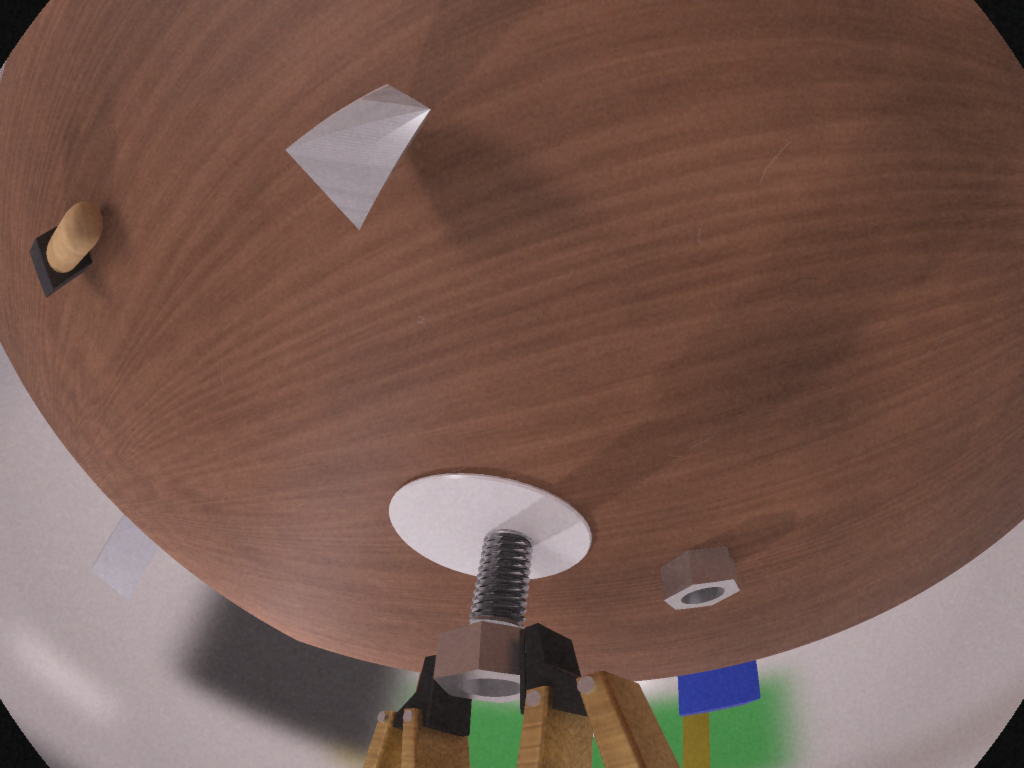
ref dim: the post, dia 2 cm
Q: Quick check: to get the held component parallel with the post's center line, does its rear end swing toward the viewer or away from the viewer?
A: Away
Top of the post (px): (495, 627)
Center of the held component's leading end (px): (492, 644)
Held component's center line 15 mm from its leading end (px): (491, 683)
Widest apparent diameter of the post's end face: 52 px
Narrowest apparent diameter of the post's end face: 13 px
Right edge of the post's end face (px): (521, 630)
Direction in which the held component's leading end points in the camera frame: [0.00, -0.43, 0.90]
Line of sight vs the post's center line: 75°
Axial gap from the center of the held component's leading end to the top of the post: 6.5 mm
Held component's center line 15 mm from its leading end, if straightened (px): (486, 684)
